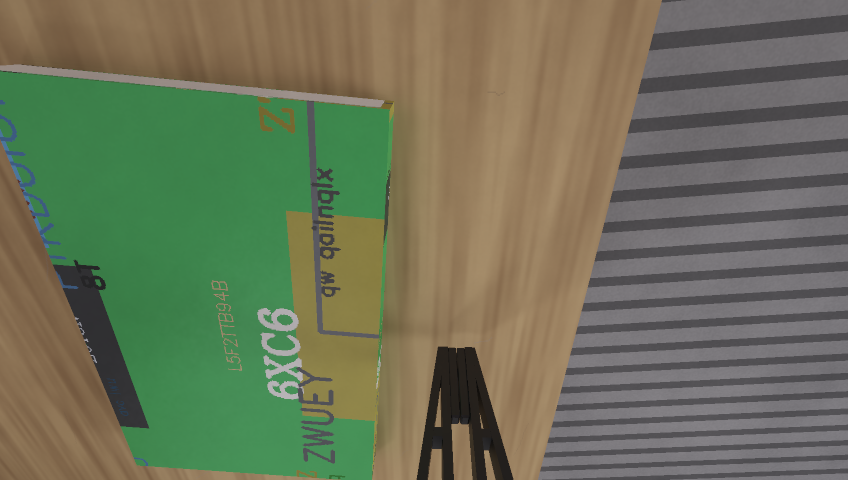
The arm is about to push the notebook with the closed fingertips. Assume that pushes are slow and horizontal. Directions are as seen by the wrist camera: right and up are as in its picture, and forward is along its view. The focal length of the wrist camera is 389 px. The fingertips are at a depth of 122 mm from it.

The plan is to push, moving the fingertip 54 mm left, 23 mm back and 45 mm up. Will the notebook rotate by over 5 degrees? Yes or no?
Yes

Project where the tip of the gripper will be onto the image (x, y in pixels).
[252, 197]

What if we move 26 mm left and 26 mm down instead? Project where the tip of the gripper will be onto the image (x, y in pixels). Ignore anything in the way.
[372, 433]

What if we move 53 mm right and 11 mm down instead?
[626, 386]

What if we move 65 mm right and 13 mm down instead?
[664, 393]
